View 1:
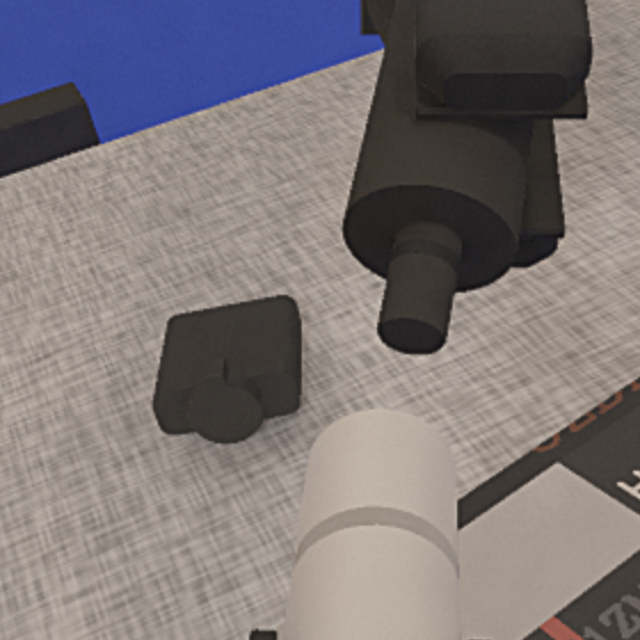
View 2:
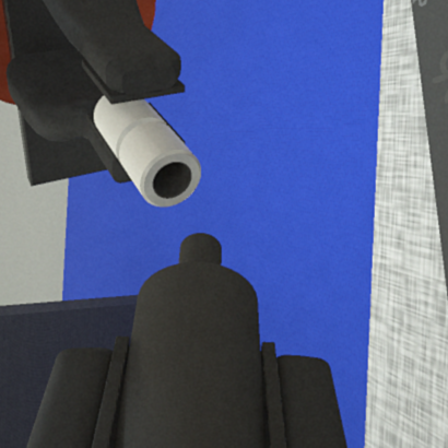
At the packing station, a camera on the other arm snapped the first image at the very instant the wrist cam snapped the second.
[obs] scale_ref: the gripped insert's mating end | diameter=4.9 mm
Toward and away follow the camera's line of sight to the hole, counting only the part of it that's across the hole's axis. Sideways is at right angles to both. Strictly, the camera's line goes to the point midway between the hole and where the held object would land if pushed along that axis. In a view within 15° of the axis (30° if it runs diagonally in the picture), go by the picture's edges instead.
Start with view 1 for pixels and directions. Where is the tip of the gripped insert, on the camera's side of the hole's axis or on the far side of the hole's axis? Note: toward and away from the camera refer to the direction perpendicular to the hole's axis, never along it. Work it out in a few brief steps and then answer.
View 1: tip at (411, 337), hole at (381, 467)
View 2: tip at (200, 247), hole at (172, 180)
Let g be the gap along the axis, d the offset away from view 1's camera, and s the offset to the right in view 1
s ≈ 1.6 mm
In view 1 it looks 8.9 mm out along the axis: 0.6 g - 0.8 d + 0.01 s = 8.9
In view 2 it looks 8.3 mm out along the axis: 0.62 g + 0.41 d + 0.67 s = 8.3
Solving: g = 12.7 mm, d = -1.6 mm
Answer: Camera's side

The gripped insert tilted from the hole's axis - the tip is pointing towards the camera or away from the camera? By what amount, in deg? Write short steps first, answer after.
Tip at (411, 337)
20 mm back along its center line: (450, 125)
If it were straight, that would be at (413, 214)
The difference has a component of 101.2 px towards the camera
At about 11.37 px/mm, that's 101.2 / 11.37 = 8.9 mm
Its rear end leans asin(8.9 / 20) = 26° that way, so its tip points away from the camera
Answer: 26° away
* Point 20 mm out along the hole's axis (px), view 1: (390, 304)
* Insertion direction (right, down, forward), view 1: [-0.01, 0.45, -0.89]
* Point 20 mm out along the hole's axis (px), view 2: (242, 270)
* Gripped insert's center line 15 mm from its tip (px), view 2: (195, 358)
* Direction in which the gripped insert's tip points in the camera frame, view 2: [0.00, -0.57, 0.82]
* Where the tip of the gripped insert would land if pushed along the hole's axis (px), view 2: (161, 192)
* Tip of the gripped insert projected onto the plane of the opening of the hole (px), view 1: (408, 446)
